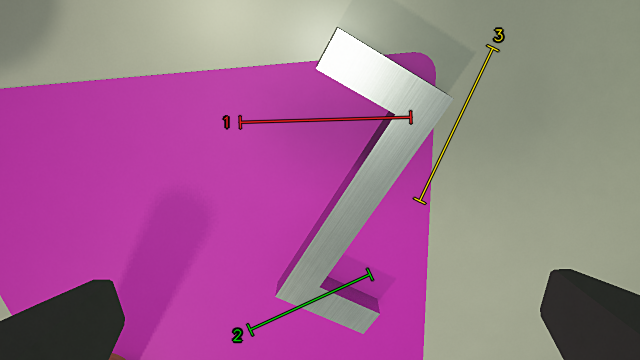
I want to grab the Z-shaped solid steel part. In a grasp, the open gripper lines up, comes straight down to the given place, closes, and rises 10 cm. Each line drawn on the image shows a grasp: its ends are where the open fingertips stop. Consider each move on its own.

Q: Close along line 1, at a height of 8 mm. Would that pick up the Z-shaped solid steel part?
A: No

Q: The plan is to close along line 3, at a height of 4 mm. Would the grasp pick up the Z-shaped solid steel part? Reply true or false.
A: false

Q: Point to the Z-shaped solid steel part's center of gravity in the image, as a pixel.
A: [352, 204]
